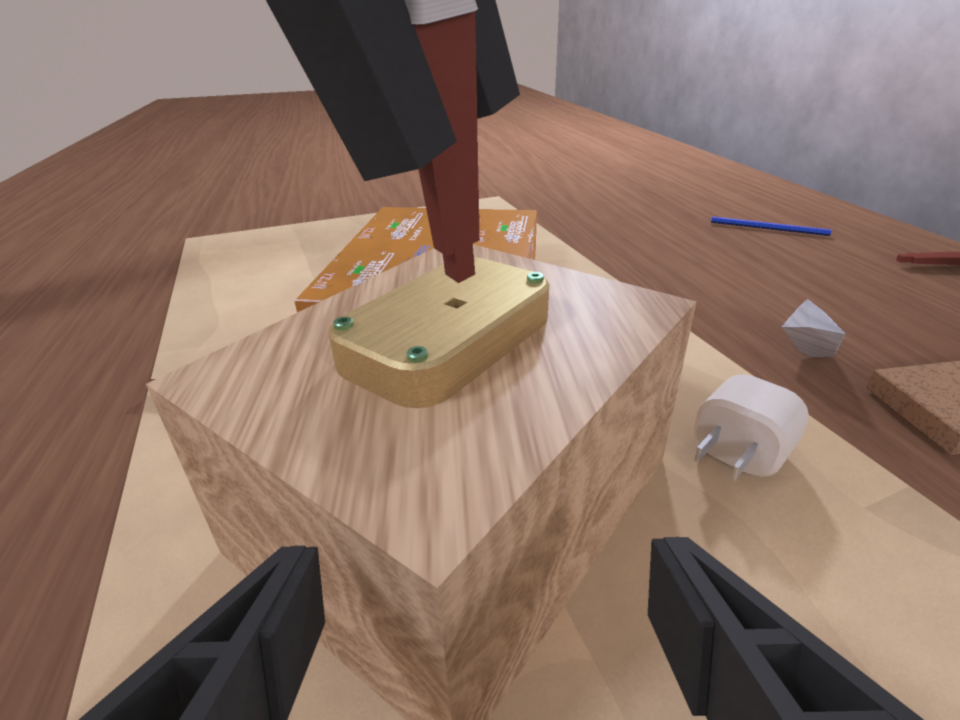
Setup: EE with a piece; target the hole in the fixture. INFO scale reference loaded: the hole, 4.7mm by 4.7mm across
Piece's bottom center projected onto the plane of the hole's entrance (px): [465, 378]
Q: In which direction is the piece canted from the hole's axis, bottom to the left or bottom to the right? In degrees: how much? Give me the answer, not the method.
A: 3° right
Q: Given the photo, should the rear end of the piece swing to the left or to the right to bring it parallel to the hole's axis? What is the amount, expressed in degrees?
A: 3° right
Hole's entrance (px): [455, 302]
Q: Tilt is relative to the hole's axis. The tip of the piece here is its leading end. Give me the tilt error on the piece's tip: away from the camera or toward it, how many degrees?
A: Away from the camera, 10°
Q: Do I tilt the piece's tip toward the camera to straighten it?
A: Yes.
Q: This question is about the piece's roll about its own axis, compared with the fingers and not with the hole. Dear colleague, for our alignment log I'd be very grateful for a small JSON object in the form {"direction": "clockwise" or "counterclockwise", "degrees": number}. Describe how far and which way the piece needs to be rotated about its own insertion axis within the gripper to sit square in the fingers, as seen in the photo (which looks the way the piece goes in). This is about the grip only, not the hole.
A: {"direction": "counterclockwise", "degrees": 21}
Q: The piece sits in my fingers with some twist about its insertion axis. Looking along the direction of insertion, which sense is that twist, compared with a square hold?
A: Clockwise
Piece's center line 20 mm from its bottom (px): [449, 172]
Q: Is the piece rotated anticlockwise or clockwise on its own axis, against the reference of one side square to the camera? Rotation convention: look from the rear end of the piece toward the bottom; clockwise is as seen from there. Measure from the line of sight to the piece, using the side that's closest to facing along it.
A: Anticlockwise
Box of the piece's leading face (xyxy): [445, 266, 475, 284]
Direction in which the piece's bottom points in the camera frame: [0.06, 0.72, 0.69]
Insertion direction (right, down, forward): [0.03, 0.84, 0.54]
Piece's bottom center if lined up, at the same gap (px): [451, 215]
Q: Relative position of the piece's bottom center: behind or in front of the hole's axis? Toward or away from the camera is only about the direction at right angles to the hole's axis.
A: In front
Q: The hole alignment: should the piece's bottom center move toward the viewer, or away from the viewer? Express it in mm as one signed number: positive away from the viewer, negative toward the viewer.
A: 35.6
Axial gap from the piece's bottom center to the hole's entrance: 23.8 mm
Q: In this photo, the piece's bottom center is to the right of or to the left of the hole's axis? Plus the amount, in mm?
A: 1.3 mm right
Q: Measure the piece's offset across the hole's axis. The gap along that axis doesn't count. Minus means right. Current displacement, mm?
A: -1.3 mm
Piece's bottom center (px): [460, 275]
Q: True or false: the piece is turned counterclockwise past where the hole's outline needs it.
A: False
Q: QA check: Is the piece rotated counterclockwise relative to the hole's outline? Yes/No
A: No
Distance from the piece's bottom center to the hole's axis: 35.6 mm
